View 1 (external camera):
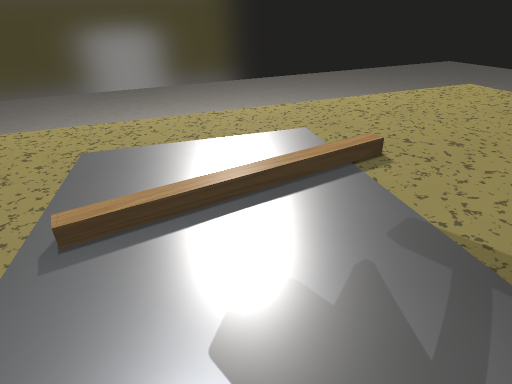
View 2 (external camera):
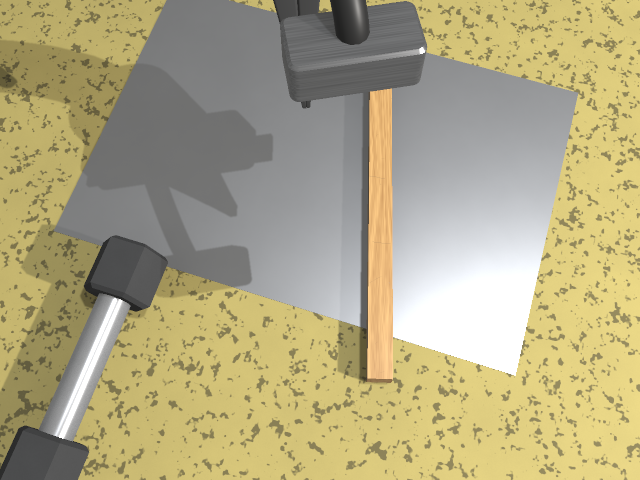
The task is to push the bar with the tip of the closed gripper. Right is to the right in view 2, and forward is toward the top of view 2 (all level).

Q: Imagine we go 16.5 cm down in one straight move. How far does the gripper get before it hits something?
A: About 16.1 cm
